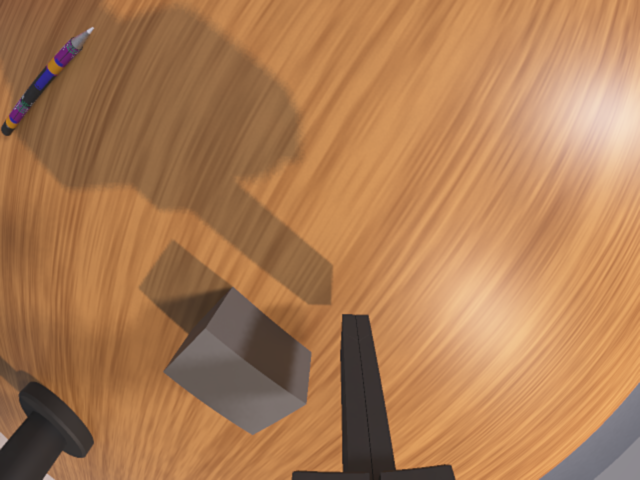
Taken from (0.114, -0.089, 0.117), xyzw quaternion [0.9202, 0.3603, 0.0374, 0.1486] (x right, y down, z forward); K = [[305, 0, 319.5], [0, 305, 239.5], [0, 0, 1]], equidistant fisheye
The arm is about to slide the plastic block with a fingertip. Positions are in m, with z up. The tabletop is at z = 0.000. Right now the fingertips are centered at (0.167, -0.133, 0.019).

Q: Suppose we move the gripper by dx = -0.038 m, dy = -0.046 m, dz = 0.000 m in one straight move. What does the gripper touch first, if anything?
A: The plastic block
